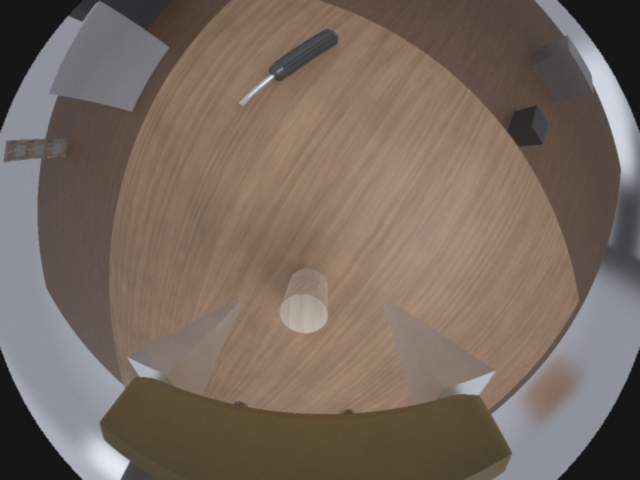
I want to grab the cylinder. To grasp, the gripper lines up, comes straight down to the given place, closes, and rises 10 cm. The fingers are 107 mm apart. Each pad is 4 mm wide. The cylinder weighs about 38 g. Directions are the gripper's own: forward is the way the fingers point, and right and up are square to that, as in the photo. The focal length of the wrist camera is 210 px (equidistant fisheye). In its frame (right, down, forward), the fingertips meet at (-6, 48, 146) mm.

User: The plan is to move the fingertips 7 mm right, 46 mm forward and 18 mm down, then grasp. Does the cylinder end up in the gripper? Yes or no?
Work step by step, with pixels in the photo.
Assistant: Open fingertips: (266, 294) and (376, 294)
Their height above the table: 19 mm
Way in: clear.
The fingers overlap it by 33 mm from their tips.
Width at the pads: 38 mm
Once gripped, the pads press on it head-on.
Weight: about 38 g
Center of mass: (306, 298), 1 mm horizontally from the middle of where it's gripped
The pads can hold that.
Answer: Yes

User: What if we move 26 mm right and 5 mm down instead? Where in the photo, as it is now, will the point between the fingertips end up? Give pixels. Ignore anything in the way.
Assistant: (346, 311)

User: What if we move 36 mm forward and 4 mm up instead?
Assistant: (313, 279)
